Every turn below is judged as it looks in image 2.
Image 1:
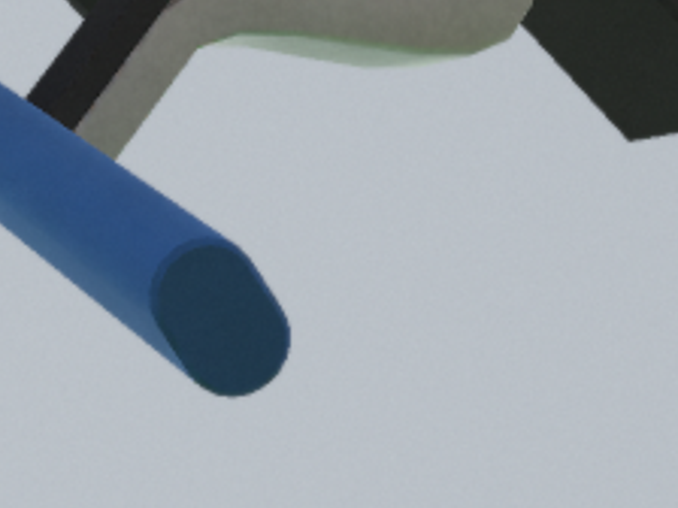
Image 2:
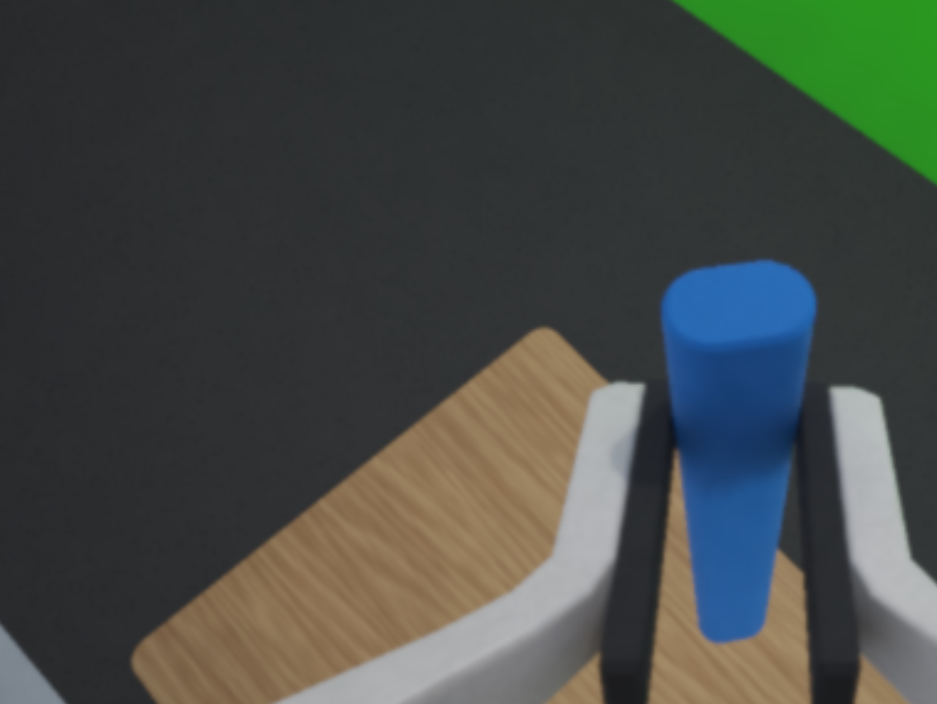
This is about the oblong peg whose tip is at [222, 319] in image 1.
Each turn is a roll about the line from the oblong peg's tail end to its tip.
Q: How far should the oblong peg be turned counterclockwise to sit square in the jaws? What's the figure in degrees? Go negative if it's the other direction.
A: -11
